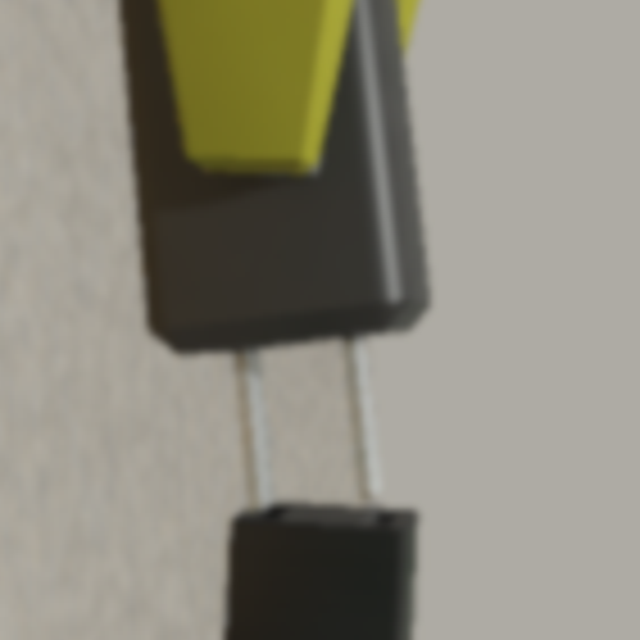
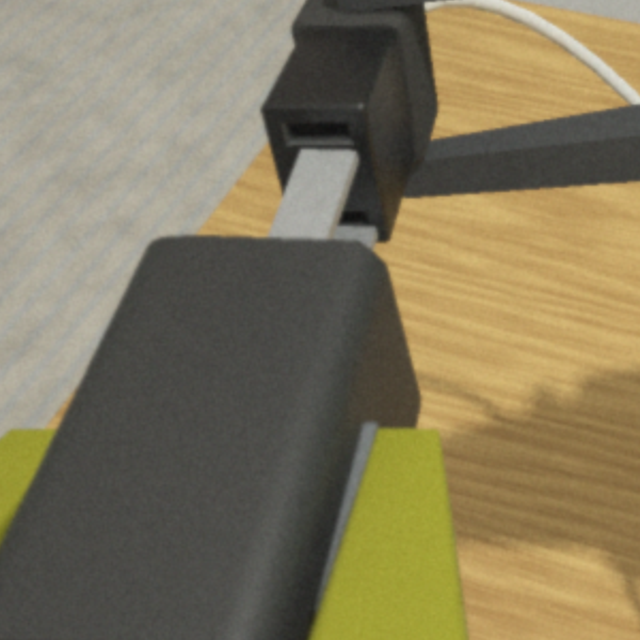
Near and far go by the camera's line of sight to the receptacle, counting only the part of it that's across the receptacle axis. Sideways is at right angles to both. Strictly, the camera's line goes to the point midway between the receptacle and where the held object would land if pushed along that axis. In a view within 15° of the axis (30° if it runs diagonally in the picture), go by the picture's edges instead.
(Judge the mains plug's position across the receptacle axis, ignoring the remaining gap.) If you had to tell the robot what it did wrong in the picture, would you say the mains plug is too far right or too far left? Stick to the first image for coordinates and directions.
I'd say it's too far left.
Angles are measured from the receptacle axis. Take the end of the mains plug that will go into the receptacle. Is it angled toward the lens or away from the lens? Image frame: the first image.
Toward the lens
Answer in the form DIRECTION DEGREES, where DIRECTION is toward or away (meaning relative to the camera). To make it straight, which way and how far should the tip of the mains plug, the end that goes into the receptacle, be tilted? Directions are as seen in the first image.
away 4.8
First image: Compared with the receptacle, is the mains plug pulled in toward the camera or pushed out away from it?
Pulled in
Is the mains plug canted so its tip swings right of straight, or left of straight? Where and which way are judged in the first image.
Right
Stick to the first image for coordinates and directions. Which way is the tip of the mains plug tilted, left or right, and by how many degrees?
Right, 8.7 degrees
